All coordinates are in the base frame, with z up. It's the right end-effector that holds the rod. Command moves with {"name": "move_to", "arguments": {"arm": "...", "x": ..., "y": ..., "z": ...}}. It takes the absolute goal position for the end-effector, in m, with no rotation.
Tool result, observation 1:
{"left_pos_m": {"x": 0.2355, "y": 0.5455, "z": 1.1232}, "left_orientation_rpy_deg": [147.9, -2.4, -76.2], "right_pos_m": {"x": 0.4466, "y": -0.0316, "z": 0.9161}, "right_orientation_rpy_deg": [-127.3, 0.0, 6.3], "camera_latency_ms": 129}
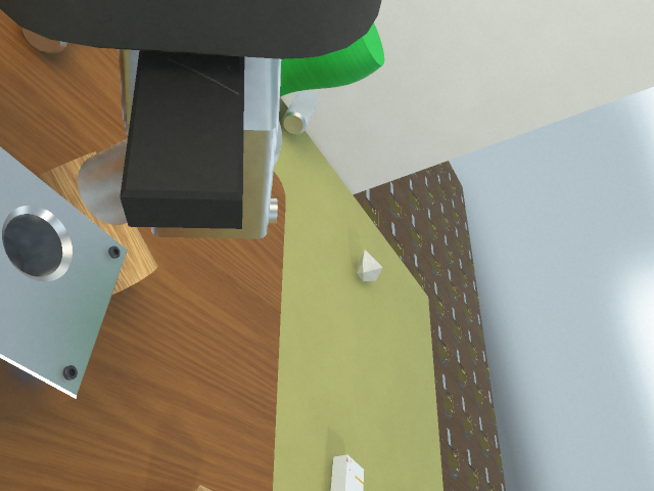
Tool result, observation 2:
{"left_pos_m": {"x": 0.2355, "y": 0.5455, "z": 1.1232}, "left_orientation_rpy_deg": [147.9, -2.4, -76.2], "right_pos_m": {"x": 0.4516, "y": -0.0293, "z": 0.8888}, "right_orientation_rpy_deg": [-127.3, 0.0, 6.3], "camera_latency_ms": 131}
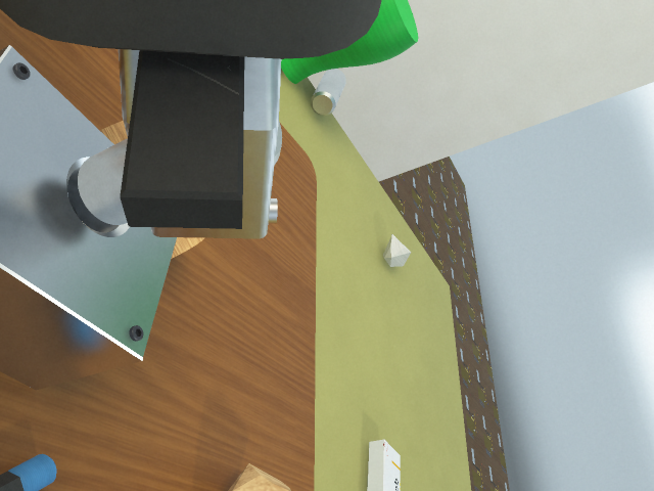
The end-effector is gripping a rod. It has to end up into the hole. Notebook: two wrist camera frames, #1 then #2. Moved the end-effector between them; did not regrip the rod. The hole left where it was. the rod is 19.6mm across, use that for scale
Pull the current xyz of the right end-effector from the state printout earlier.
{"x": 0.4516, "y": -0.0293, "z": 0.8888}
